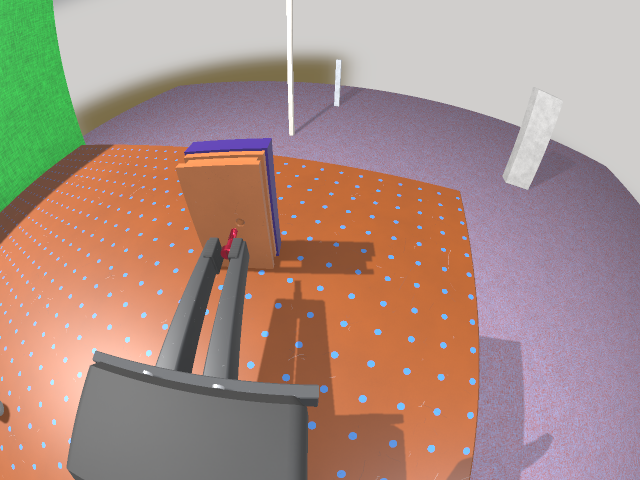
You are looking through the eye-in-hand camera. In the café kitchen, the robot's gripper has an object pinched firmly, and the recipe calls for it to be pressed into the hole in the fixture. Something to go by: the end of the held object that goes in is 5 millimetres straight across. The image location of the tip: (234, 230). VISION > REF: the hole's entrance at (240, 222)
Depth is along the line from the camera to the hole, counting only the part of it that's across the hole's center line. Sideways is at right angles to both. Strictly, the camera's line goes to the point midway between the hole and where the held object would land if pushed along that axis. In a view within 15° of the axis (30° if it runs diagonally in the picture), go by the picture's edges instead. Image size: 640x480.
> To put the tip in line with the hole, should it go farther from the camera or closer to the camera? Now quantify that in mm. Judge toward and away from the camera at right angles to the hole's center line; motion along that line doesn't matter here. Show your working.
Tip at (234, 230), hole at (240, 222)
Gap along the axis ≈ 7.2 mm
Pushed straight in, it lands at (236, 223)
Its miss has a component of 2.2 px farther from the camera
Scale that way ≈ 1.03 px/mm
Offset = 2.2 / 1.03 = 2.1 mm
Final answer: 2.1 mm closer
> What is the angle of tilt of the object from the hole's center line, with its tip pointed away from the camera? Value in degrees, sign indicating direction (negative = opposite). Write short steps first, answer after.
If it were straight, the object would be seen about 46° from end-on
It's seen about 43° from end-on
Its back end leans 46 - 43 = 3° closer to the camera, so its tip points farther from the camera
Final answer: 3
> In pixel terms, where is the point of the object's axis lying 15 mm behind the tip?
(230, 246)
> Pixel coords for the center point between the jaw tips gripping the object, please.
(228, 247)
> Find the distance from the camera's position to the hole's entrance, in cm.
19.2 cm
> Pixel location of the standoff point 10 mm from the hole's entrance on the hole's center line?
(236, 232)
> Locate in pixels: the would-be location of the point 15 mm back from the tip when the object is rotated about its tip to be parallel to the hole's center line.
(228, 246)
